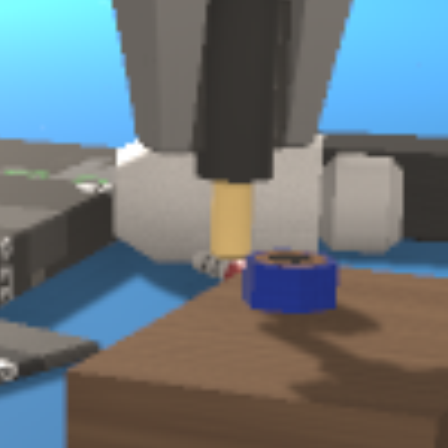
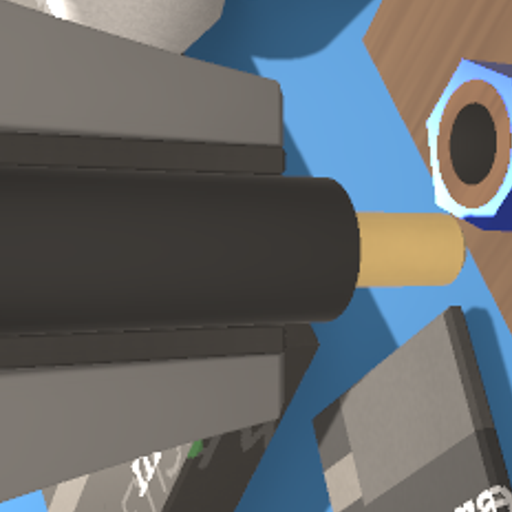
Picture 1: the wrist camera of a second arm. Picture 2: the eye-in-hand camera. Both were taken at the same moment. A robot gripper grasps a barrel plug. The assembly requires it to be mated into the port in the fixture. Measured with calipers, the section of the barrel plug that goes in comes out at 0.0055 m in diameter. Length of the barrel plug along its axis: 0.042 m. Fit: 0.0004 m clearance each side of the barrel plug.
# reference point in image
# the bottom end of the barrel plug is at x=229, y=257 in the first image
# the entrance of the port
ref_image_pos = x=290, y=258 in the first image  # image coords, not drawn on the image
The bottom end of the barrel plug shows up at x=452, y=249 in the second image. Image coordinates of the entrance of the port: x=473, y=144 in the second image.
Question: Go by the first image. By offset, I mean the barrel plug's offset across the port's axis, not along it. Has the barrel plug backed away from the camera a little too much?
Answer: No
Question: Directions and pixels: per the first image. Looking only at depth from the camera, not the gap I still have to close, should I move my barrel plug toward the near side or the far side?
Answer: Toward the far side.
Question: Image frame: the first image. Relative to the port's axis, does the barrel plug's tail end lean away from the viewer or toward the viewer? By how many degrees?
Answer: 0°
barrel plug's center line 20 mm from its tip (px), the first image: x=236, y=107
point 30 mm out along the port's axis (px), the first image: x=302, y=31
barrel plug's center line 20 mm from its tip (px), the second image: x=202, y=249
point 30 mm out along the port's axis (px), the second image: x=64, y=119
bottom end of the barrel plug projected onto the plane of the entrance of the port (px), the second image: x=454, y=249
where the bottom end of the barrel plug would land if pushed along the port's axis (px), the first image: x=229, y=259
